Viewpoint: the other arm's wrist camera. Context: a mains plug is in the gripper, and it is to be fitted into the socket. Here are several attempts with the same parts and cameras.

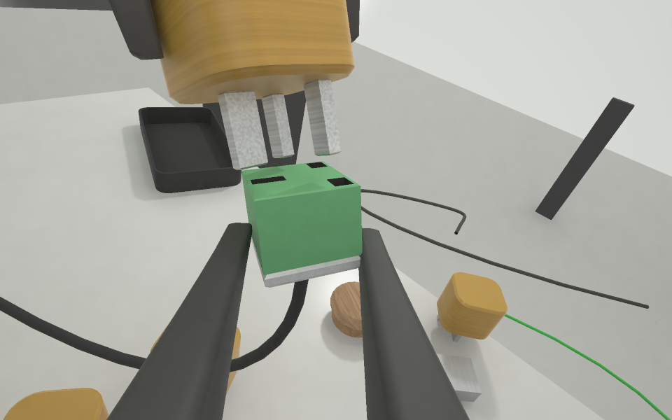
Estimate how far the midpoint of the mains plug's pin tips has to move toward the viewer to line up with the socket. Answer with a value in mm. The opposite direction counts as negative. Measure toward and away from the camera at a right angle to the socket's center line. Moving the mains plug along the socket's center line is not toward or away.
-1.2

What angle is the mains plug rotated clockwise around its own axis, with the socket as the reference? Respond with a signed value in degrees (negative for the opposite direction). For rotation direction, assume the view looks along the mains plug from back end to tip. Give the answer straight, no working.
-22.3

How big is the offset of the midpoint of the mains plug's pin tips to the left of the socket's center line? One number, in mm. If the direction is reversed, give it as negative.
4.8
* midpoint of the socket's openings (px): (295, 176)
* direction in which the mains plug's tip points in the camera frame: [0.15, 0.96, 0.23]

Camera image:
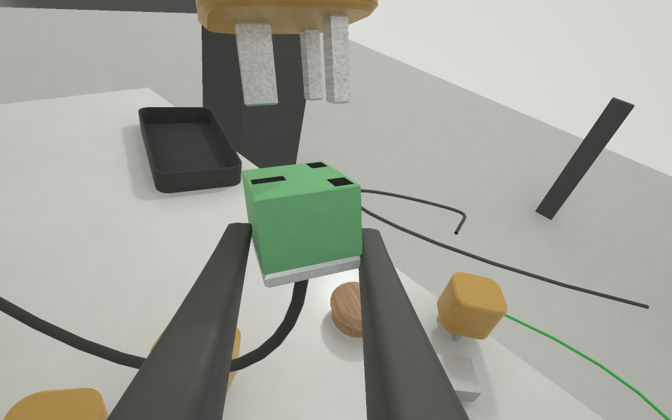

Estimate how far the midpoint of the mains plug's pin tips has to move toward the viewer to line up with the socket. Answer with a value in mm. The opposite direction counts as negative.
-0.2

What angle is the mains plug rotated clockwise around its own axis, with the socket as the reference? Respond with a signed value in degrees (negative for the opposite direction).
0.0

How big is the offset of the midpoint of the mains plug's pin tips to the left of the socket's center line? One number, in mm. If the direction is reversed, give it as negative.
-0.4
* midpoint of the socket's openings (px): (295, 176)
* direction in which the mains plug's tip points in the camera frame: [0.04, 0.94, 0.34]

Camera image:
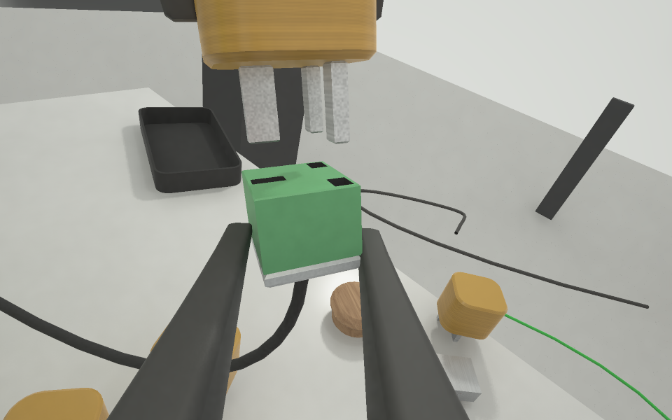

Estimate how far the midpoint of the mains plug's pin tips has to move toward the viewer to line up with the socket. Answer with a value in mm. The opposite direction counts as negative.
0.0

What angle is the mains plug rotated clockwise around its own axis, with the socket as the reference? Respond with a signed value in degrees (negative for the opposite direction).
0.0

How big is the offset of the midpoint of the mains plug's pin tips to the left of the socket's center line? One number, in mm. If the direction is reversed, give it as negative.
0.0
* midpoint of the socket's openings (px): (295, 176)
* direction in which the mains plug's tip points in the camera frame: [0.04, 0.94, 0.34]

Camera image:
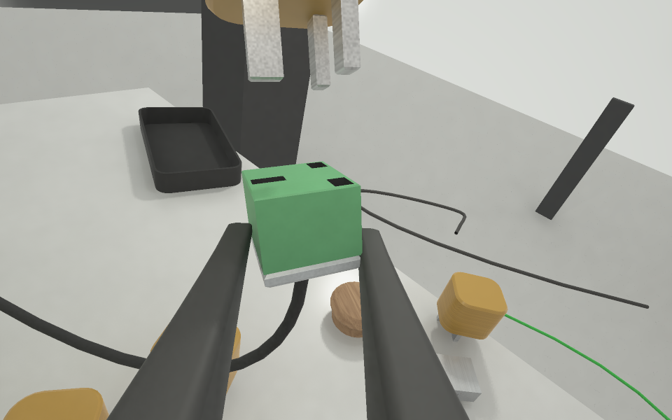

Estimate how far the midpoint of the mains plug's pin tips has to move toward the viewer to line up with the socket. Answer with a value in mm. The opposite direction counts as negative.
-3.4

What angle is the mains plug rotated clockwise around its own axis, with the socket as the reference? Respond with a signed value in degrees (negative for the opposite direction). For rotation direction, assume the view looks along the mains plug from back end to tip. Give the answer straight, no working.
0.0

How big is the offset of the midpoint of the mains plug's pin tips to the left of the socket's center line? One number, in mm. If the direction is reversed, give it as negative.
-2.5
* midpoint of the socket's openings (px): (295, 176)
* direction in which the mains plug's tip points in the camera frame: [0.05, 0.98, 0.17]

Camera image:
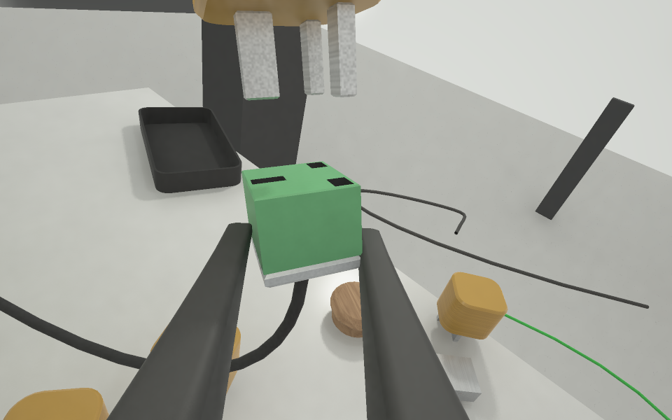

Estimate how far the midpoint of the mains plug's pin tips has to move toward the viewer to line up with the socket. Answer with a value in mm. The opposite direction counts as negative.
-4.2

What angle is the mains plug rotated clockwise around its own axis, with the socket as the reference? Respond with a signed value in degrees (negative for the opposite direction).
-2.2

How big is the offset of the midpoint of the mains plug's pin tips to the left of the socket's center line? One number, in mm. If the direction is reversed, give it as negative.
-1.0
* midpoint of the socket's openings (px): (295, 176)
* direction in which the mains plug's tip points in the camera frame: [0.04, 0.94, 0.34]

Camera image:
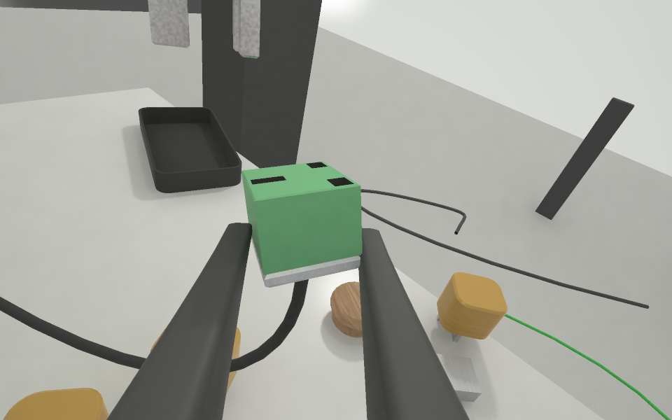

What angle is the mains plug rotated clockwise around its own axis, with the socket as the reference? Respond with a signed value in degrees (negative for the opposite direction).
1.0

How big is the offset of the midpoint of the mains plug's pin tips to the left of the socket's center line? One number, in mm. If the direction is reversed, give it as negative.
19.1
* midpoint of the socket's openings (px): (295, 176)
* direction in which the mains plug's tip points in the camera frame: [-0.12, 0.90, 0.41]

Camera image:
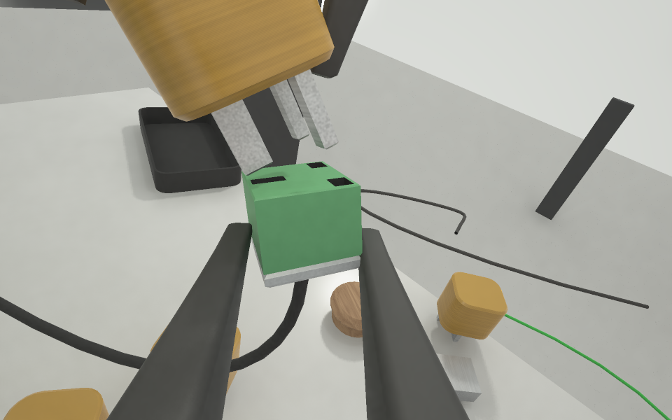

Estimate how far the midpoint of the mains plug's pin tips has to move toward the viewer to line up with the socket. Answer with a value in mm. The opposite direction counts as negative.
-0.5

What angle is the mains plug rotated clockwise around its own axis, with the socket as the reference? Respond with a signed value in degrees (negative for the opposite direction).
-4.2

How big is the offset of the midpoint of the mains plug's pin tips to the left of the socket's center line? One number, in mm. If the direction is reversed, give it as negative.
2.6
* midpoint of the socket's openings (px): (295, 176)
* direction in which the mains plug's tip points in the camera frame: [0.36, 0.83, 0.42]

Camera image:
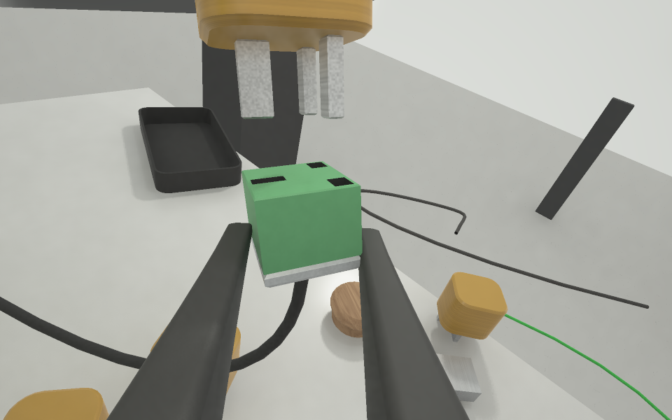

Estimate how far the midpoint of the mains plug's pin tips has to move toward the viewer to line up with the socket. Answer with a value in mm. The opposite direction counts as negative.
2.1

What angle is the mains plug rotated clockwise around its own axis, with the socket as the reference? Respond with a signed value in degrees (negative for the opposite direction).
-1.2

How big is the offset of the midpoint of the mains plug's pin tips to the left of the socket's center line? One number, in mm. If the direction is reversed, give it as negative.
1.1
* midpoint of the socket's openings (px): (295, 176)
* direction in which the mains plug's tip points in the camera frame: [0.01, 0.95, 0.30]
